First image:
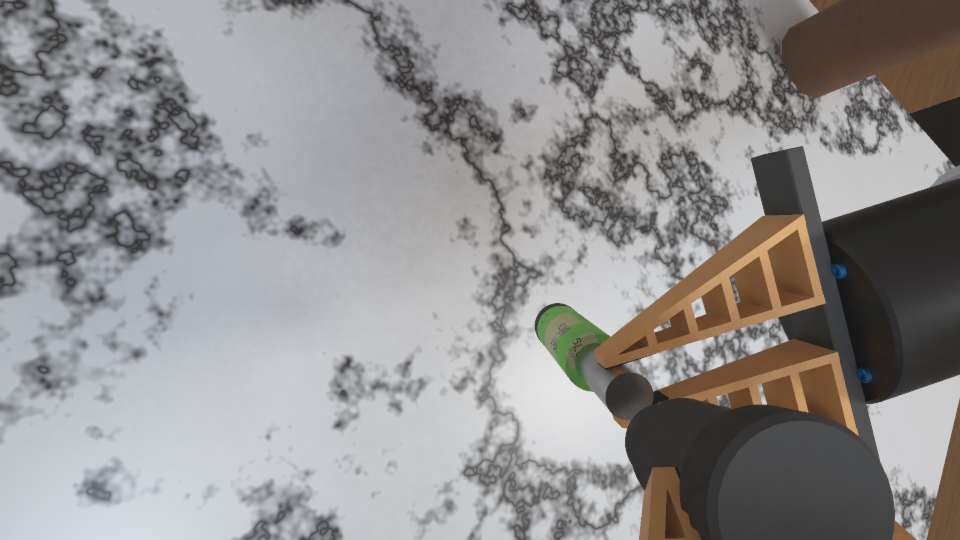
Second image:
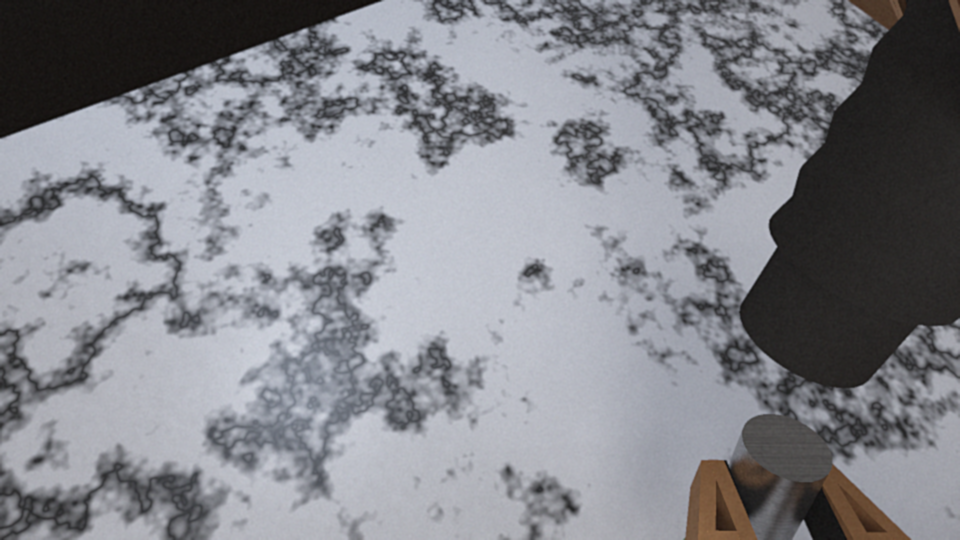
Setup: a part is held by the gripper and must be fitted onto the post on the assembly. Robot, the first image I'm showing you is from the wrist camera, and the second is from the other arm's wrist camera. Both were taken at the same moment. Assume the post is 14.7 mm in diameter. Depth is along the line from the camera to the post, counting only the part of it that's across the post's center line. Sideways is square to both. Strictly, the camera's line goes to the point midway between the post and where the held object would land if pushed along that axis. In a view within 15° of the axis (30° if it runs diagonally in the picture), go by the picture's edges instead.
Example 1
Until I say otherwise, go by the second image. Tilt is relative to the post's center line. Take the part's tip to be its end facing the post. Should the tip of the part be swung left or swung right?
It should be swung right.
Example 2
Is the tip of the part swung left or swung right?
It's swung left.
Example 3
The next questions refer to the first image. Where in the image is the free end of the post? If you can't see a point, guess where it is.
(629,396)
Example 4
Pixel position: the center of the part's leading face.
(662,442)
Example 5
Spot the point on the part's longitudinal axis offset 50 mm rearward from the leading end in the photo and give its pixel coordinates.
(758,489)
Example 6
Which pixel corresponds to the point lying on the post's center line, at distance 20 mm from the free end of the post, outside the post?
(651,418)
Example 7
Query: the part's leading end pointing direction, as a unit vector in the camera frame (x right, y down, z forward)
[-0.05, 0.11, 0.99]
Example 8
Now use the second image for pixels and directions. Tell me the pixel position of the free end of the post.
(786,446)
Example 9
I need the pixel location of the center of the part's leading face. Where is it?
(803,338)
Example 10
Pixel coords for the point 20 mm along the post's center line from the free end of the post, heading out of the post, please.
(826,361)
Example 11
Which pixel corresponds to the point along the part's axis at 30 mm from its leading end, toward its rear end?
(933,164)
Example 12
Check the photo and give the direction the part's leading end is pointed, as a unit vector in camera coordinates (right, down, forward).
[-0.21, 0.77, 0.60]
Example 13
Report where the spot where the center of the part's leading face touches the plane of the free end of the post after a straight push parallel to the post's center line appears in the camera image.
(757,445)
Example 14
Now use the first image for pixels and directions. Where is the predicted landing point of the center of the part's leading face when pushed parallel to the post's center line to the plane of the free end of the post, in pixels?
(633,412)
